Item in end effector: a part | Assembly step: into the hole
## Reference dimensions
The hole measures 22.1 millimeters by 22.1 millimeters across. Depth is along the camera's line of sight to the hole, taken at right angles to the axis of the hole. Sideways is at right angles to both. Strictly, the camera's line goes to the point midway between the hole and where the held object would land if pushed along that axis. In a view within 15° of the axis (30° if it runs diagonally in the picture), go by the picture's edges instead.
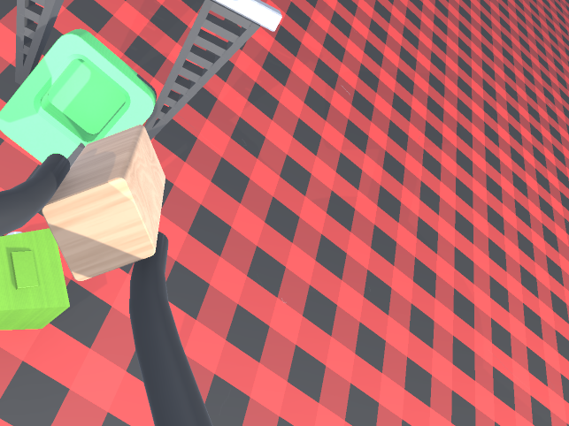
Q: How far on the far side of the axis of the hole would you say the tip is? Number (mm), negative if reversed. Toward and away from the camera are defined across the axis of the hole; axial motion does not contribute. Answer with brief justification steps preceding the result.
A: Tip at (125, 163), hole at (82, 102)
Gap along the axis ≈ 27.6 mm
Pushed straight in, it lands at (135, 137)
Its miss has a component of 3.1 px away from the camera
Scale that way ≈ 2.83 px/mm
Offset = 3.1 / 2.83 = 1.1 mm
So: 1.1
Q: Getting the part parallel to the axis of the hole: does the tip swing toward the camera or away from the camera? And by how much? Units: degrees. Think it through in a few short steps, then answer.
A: If it were straight, the part would be seen about 19° from end-on
It's seen about 16° from end-on
Its back end leans 19 - 16 = 3° toward the camera, so its tip points away from the camera
So: Toward, 3°
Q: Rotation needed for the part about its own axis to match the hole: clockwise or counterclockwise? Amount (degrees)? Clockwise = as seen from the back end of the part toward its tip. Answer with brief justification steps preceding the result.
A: Across its tip, its midline runs from (96, 173) to (155, 152)
Matched to the hole, that would run from (105, 185) to (146, 139)
So it's rolled about 28° clockwise
So: Counterclockwise, 28°
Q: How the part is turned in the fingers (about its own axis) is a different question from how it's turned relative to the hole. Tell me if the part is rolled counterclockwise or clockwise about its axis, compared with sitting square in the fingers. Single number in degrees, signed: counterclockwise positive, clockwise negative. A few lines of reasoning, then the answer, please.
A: Across its tip, its midline runs from (96, 173) to (155, 152)
Square in the fingers, that would run from (105, 185) to (146, 139)
So it's rolled about 28° clockwise
So: -28
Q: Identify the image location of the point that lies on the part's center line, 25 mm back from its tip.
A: (115, 188)
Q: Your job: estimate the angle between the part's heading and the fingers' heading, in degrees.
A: 3°
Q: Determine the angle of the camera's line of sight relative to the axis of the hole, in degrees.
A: 17°
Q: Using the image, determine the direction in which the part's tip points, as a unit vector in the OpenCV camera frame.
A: [-0.05, -0.28, 0.96]
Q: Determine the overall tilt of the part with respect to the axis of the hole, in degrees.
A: 3°
